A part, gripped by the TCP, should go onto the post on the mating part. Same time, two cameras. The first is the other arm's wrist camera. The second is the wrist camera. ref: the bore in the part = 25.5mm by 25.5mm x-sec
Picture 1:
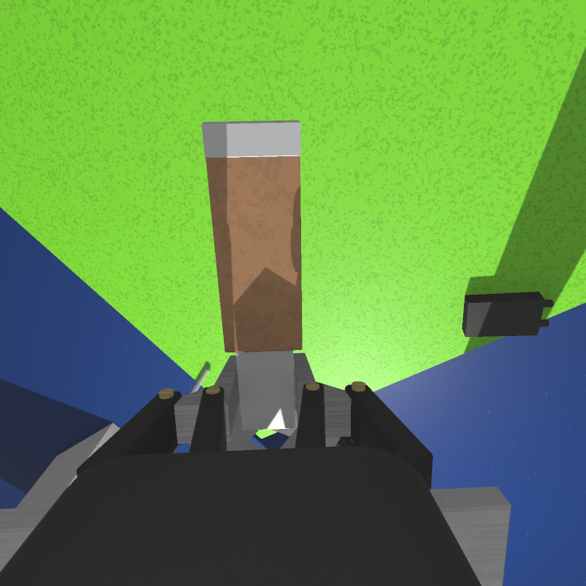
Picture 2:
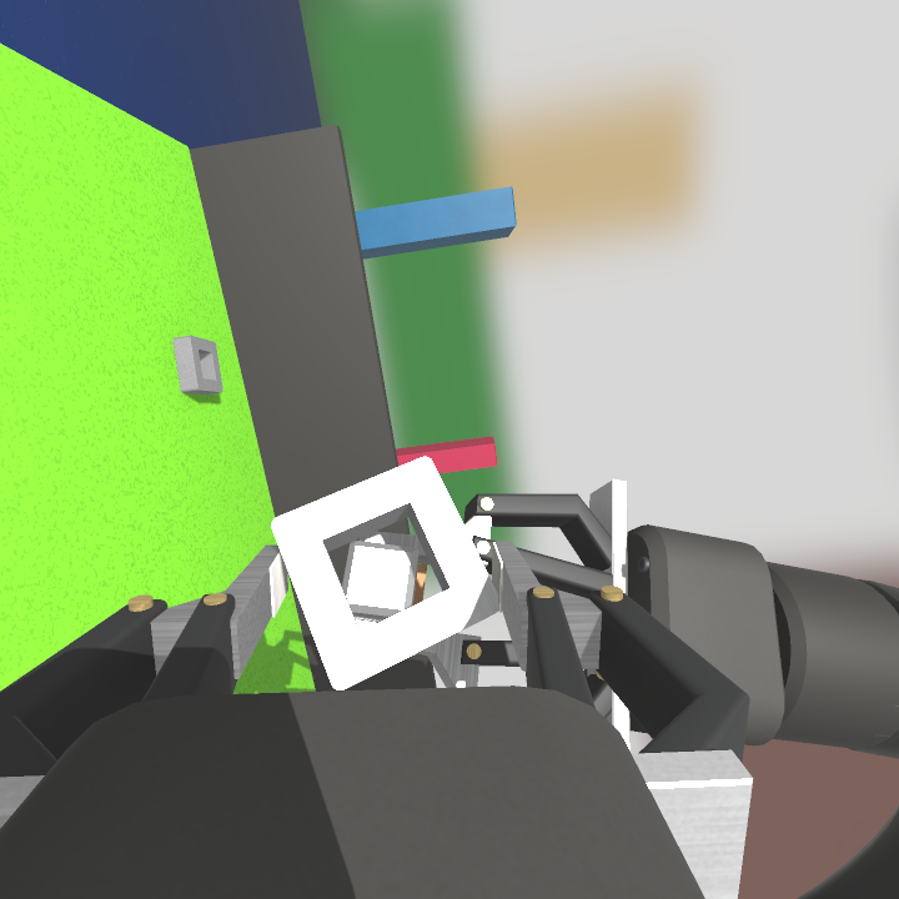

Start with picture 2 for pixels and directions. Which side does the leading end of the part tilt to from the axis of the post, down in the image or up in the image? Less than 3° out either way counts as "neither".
neither
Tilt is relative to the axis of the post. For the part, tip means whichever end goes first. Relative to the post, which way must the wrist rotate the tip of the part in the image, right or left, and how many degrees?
Right, 2 degrees
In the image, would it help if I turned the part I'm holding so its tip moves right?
Yes
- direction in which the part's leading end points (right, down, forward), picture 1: [-0.04, -0.94, -0.33]
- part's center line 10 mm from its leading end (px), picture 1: [269, 441]
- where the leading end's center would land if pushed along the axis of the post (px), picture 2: [386, 575]
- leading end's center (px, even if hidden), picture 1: [267, 422]
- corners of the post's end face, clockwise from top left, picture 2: [355, 545], [411, 552], [403, 610], [345, 603]
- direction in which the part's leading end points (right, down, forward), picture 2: [-0.10, 0.36, 0.93]
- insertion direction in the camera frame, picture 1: [-0.02, -0.93, -0.37]
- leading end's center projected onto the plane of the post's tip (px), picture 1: [267, 418]
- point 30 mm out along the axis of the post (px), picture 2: [373, 554]
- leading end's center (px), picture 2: [386, 573]
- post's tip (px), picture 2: [379, 577]
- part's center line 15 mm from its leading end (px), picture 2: [386, 564]
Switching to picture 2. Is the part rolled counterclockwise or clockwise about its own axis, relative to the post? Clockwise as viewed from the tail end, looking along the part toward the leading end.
counterclockwise
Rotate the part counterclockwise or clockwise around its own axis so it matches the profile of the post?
clockwise
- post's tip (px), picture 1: [269, 415]
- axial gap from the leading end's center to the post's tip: 2.0 mm
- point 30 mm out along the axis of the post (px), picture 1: [272, 468]
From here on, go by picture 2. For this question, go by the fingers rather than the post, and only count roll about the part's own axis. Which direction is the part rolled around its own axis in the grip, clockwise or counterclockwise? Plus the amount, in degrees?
counterclockwise, 24°
